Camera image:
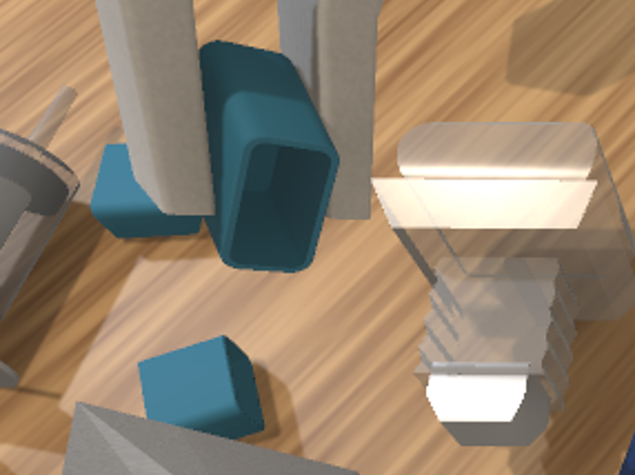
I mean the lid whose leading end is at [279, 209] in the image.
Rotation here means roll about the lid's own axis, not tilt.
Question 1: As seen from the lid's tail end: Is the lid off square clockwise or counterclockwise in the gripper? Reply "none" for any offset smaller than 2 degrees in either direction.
counterclockwise
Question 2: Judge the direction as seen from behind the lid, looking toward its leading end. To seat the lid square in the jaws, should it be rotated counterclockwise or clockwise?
clockwise
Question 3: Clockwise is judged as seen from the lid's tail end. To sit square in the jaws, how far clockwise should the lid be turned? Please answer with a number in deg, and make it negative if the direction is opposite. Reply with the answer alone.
7
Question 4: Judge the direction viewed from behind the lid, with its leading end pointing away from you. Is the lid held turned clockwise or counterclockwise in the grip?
counterclockwise
